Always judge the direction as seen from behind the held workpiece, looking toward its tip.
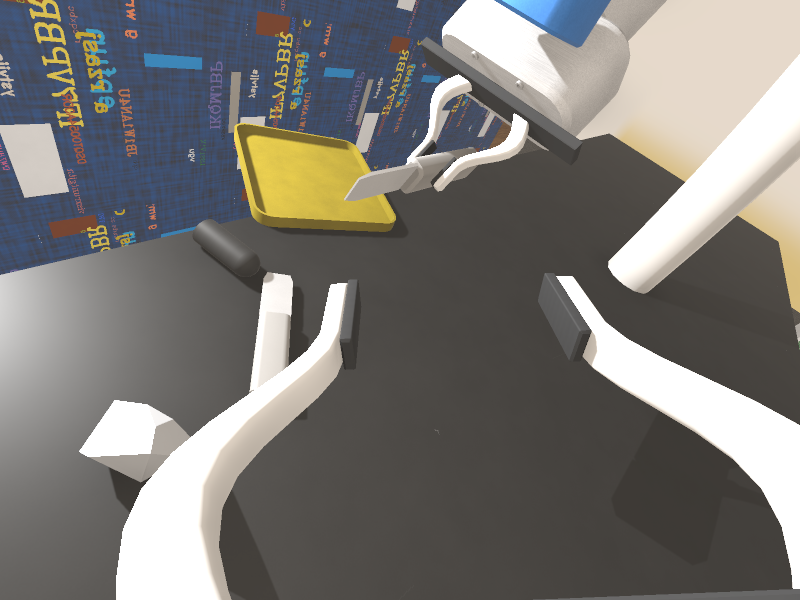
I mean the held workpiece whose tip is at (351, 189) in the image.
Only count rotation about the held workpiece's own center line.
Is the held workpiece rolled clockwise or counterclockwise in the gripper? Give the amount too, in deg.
counterclockwise, 19 degrees
